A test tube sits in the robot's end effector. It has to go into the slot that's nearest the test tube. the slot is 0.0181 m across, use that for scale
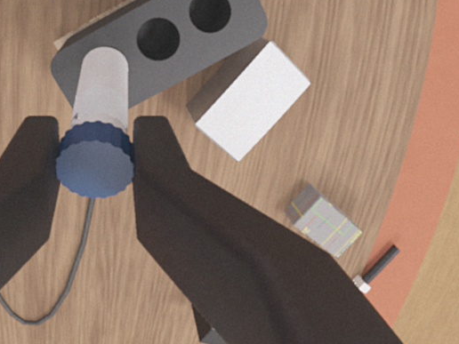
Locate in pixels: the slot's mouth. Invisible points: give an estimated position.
(106, 67)
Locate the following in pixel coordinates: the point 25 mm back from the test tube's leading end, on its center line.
(101, 104)
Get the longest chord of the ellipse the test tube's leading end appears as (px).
41
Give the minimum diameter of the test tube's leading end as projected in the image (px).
35
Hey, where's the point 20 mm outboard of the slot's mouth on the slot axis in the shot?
(105, 79)
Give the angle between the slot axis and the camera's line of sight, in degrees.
12
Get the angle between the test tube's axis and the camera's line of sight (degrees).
29
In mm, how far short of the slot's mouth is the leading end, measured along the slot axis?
Unclear from nearly end-on: probably 10 to 29 mm. A side view would help.
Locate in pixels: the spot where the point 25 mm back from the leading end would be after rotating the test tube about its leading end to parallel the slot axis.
(103, 82)
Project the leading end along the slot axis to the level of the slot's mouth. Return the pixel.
(105, 56)
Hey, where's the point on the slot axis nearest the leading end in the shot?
(105, 78)
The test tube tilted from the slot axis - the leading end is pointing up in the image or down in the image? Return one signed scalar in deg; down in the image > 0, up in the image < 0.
-17
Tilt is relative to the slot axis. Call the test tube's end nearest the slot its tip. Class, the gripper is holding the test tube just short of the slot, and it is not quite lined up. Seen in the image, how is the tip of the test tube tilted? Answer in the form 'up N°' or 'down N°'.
up 17°
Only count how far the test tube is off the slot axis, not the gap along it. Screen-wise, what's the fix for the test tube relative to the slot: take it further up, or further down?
Take it further down on the screen.
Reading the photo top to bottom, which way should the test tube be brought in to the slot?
Toward the bottom
